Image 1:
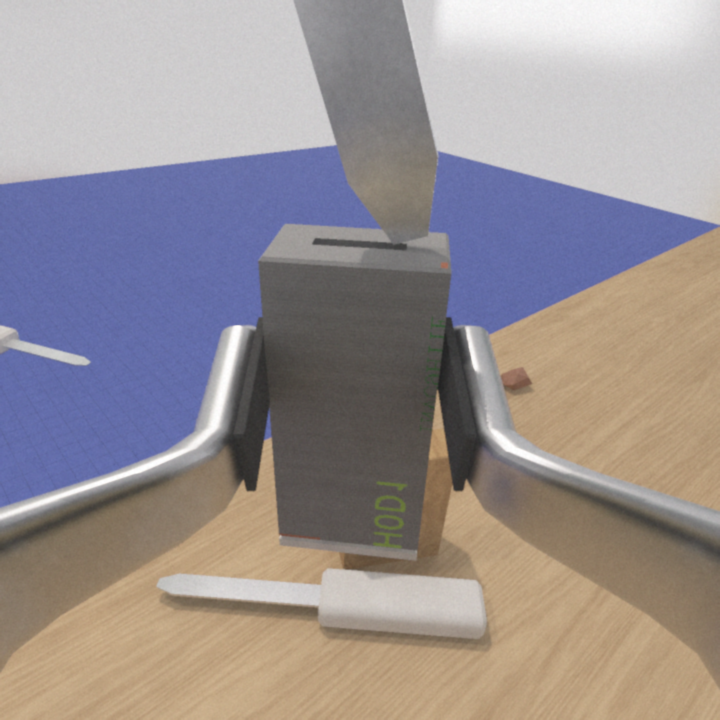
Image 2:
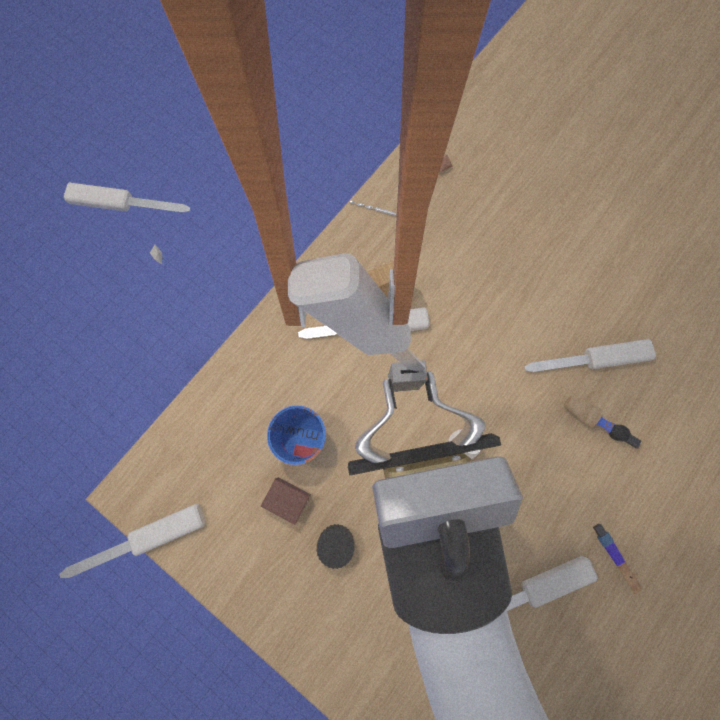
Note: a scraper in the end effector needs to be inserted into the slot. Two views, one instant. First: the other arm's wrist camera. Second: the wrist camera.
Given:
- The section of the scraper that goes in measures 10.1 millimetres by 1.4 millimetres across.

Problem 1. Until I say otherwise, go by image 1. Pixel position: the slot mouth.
(359, 244)
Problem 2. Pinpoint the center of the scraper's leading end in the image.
(410, 239)
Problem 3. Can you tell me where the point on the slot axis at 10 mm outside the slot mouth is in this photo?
(362, 154)
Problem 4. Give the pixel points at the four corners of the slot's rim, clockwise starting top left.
(314, 237), (407, 243), (406, 250), (311, 244)
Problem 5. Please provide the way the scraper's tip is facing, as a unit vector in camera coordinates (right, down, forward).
[0.29, 0.85, 0.43]
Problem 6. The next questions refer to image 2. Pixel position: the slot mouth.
(409, 371)
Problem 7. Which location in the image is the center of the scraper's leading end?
(419, 370)
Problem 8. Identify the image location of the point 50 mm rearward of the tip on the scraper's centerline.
(398, 350)
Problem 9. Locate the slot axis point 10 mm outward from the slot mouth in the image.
(411, 368)
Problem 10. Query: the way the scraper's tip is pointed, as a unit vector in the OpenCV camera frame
[0.34, 0.21, 0.92]
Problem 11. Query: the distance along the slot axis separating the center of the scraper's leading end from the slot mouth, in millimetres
0.8 mm
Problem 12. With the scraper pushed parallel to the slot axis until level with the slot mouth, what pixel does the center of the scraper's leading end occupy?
(419, 370)
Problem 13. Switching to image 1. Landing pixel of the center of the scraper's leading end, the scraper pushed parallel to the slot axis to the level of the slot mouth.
(410, 246)
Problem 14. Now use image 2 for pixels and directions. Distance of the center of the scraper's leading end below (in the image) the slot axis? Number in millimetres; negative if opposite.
-0.7
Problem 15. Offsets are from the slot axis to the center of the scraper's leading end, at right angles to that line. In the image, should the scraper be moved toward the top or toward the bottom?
Bottom
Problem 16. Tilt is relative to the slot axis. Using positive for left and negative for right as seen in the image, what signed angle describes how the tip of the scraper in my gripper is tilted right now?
-19°
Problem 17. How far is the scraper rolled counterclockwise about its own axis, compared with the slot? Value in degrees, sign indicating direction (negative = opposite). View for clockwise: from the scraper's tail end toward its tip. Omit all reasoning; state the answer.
-3
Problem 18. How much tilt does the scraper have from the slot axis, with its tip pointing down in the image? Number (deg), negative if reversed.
1
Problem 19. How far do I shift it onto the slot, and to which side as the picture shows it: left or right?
5.8 mm to the left
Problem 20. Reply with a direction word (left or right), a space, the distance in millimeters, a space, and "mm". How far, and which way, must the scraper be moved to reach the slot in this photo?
left 5.8 mm
